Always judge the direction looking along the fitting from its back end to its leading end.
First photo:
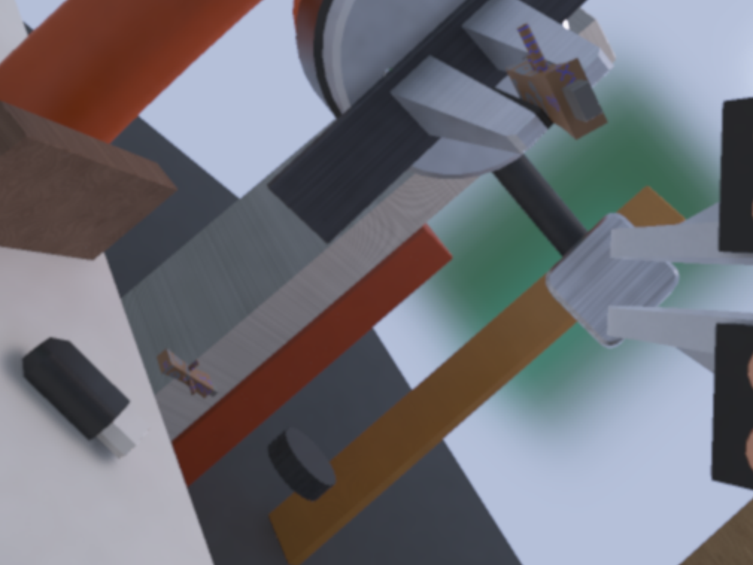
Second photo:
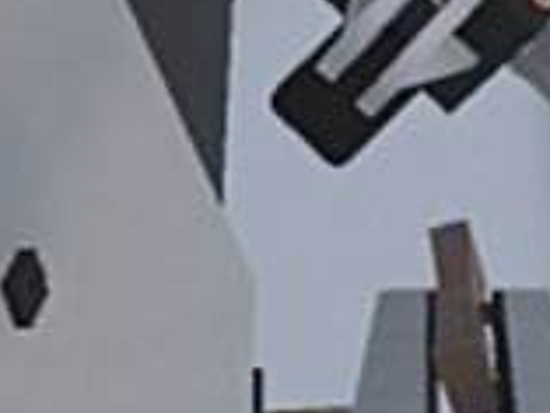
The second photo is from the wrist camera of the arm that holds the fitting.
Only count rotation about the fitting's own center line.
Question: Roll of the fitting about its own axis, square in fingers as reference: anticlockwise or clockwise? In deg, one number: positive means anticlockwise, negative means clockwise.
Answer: 14.9

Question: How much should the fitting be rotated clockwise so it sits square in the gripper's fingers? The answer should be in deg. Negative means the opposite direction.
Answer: 14.9
